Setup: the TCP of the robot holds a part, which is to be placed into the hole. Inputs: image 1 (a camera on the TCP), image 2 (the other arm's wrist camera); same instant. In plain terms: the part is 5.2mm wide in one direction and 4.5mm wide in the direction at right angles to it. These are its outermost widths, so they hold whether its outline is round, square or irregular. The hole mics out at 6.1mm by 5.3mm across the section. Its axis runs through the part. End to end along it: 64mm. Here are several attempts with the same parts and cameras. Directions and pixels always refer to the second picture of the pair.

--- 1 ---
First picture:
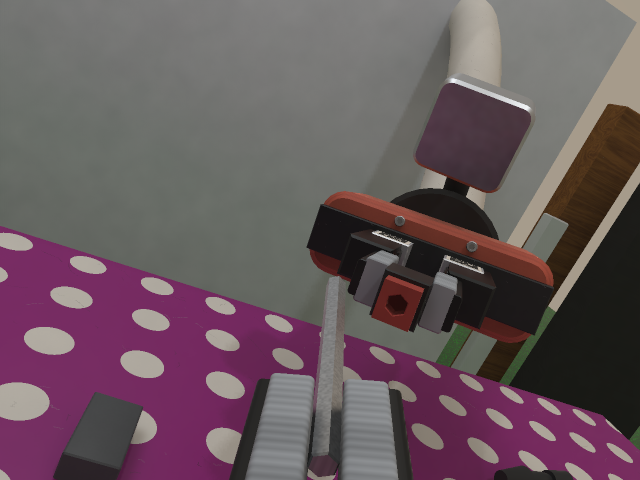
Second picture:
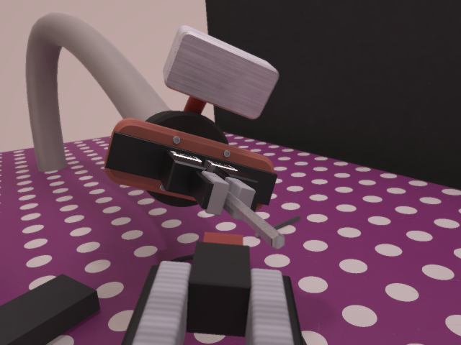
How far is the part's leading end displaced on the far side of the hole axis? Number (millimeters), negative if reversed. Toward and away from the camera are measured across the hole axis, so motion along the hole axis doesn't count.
1.6
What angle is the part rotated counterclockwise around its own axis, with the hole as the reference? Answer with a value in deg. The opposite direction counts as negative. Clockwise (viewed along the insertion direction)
-1.6
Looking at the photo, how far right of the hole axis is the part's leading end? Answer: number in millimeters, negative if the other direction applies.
16.4
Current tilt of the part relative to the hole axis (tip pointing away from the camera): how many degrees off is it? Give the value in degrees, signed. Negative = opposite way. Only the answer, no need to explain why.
-9.7

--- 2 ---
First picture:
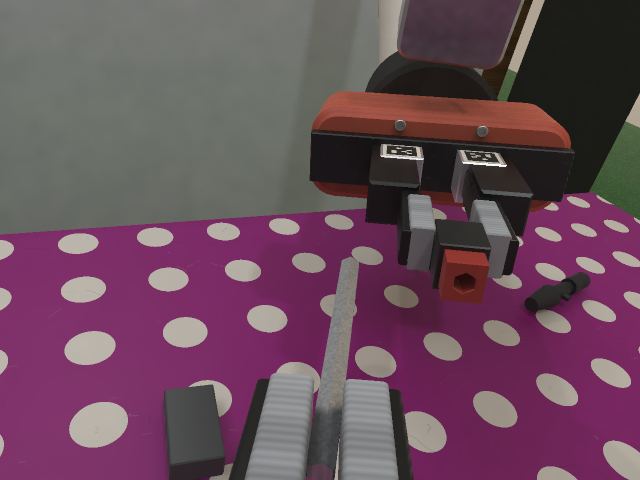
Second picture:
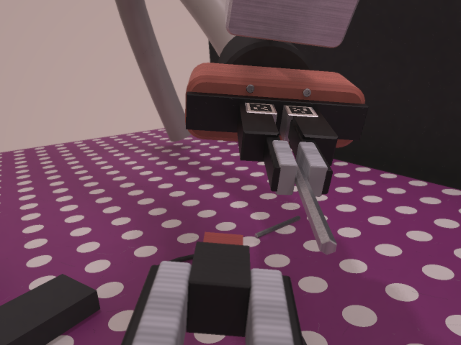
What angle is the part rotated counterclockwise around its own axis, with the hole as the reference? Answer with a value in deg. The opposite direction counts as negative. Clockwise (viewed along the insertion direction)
0.0
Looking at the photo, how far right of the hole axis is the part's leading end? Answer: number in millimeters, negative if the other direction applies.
29.8
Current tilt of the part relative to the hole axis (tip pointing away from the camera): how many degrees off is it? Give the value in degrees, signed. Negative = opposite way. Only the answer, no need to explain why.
0.0

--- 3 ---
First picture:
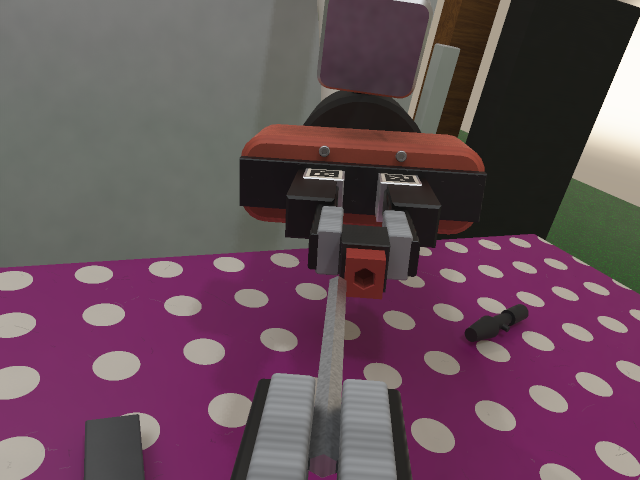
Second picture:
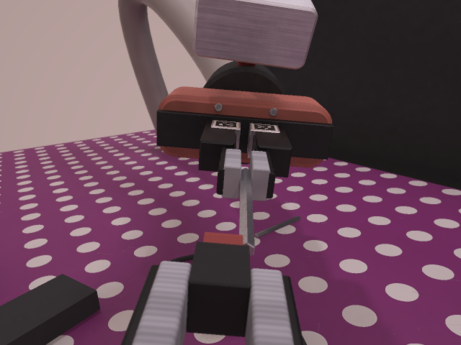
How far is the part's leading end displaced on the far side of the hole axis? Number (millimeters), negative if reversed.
1.4
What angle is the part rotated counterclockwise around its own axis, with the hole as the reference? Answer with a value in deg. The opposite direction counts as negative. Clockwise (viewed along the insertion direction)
0.0
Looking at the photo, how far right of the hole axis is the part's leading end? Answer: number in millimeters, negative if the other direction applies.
7.0
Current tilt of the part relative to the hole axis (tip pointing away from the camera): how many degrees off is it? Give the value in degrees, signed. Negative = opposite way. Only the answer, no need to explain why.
0.0

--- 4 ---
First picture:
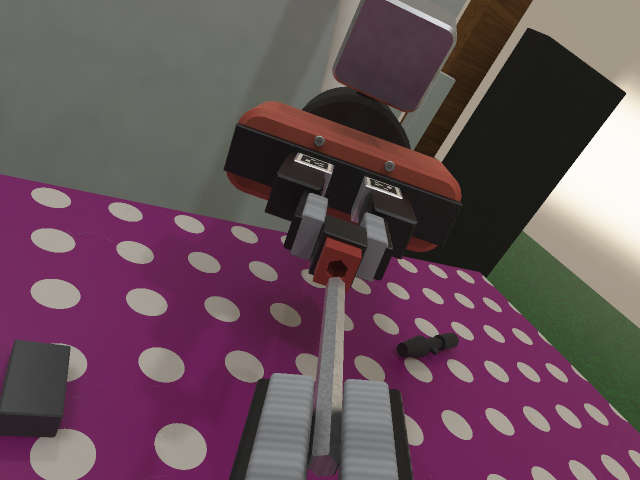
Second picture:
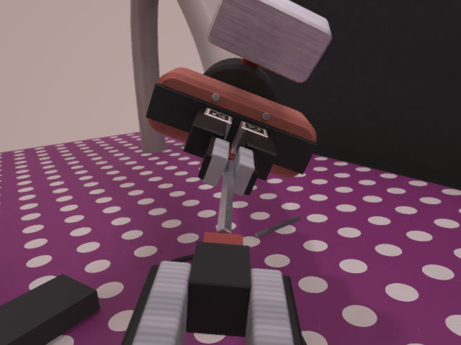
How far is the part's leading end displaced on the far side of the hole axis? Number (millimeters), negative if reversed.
0.3
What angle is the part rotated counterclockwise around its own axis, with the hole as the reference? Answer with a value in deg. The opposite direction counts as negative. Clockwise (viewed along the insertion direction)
0.0
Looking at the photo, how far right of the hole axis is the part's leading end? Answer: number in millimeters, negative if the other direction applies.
0.0
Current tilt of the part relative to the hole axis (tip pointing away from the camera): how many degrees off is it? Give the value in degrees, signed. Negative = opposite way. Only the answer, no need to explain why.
0.2
